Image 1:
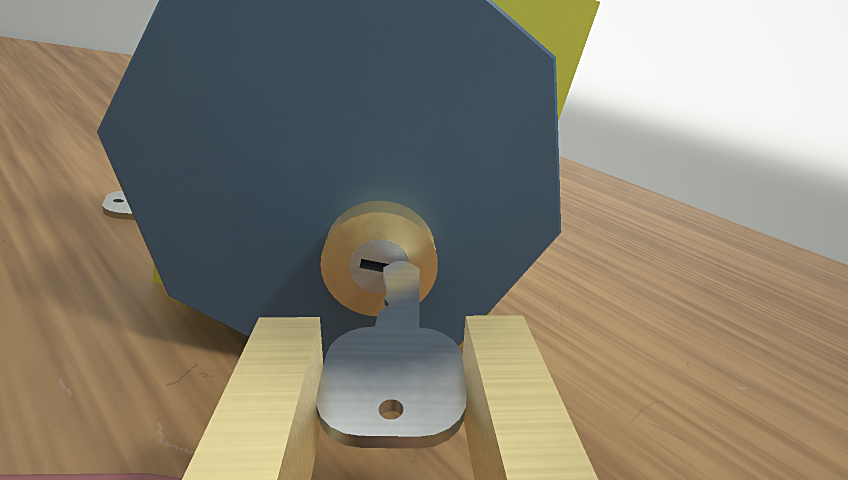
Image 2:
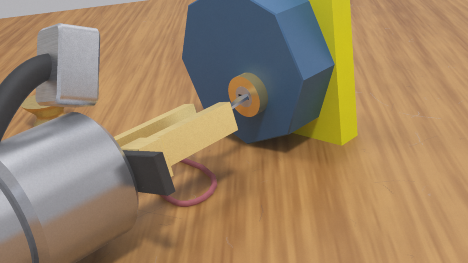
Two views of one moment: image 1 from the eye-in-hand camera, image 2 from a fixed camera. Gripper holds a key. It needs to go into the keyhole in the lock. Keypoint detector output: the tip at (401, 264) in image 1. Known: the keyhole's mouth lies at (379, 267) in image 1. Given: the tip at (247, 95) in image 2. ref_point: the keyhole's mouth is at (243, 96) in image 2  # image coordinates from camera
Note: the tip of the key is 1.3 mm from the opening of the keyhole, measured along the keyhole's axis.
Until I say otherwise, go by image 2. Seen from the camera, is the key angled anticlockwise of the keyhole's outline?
Yes

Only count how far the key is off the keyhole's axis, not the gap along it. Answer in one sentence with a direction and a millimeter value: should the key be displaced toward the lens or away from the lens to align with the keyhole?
It should be displaced 5.4 mm away from the lens.

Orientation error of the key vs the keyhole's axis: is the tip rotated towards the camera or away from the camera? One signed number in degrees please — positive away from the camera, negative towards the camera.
-4.4

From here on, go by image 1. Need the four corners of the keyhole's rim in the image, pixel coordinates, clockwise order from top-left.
(361, 258), (400, 266), (397, 275), (359, 267)

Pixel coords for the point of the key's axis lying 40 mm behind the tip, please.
(392, 393)

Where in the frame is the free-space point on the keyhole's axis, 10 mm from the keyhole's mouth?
(378, 287)

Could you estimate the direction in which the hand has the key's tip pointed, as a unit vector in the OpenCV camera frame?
[-0.01, -0.50, 0.87]

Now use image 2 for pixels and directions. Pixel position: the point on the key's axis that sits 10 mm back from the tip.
(236, 102)

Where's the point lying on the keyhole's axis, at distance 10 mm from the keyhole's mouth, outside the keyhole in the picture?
(233, 102)

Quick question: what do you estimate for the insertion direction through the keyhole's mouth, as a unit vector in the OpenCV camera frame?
[0.69, -0.37, 0.62]

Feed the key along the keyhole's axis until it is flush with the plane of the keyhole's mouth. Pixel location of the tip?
(248, 94)

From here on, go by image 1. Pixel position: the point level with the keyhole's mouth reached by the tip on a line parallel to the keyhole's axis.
(401, 262)

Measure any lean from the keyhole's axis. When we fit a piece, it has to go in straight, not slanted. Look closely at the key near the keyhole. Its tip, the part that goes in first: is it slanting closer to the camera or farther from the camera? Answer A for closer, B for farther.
A
